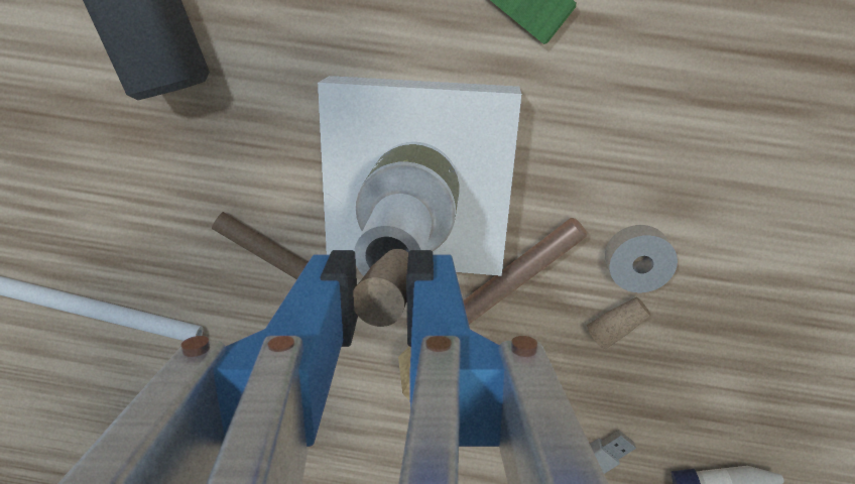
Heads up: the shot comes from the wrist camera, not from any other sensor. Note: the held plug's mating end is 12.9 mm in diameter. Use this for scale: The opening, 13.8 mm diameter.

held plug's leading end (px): (398, 264)
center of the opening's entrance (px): (388, 257)
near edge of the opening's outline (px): (394, 238)
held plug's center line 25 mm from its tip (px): (378, 301)
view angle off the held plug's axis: 25.5 deg
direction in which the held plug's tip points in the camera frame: [0.16, -0.34, 0.93]
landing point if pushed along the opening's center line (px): (399, 263)
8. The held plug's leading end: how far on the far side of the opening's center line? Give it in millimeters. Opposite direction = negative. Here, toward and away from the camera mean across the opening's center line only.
0.6
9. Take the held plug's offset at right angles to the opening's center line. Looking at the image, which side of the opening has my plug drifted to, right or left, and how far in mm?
Right, 3.6 mm
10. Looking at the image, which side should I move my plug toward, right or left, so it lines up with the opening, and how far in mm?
Left, 3.6 mm
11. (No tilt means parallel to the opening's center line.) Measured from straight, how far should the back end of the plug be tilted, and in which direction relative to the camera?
4.2°, away from the camera
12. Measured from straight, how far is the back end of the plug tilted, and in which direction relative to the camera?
4.2°, toward the camera
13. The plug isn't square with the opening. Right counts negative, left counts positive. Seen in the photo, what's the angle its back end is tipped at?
4.6°
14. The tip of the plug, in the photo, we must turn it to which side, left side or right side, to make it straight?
left
